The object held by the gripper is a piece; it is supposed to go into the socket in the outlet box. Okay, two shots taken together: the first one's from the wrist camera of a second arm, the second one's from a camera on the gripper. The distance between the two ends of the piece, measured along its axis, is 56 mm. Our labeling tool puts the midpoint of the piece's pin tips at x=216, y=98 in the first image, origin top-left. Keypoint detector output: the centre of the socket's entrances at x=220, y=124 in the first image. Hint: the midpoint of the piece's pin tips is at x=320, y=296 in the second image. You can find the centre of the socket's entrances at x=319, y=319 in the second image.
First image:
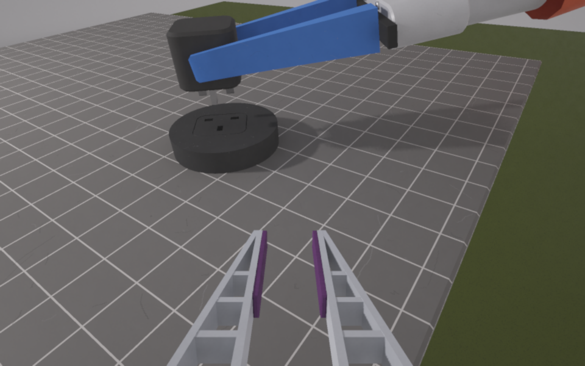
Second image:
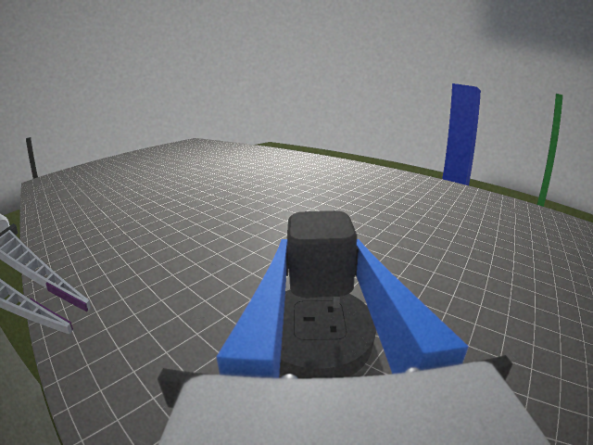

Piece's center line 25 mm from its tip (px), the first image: x=209, y=67
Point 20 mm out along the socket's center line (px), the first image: x=216, y=101
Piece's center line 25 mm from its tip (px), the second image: x=320, y=266
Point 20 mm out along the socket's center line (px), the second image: x=320, y=298
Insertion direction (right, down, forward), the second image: [0.00, 0.91, 0.41]
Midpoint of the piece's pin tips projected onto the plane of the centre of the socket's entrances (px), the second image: x=319, y=318
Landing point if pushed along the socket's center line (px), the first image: x=220, y=124
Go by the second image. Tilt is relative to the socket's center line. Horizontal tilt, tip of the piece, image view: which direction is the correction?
Left
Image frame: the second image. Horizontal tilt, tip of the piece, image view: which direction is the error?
Right
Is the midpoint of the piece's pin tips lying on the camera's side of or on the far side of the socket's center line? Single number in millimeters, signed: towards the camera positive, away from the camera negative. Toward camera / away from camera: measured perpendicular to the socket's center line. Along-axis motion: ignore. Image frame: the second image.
-0.2
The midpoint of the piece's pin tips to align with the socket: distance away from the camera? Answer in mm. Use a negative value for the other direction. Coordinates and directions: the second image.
-0.2
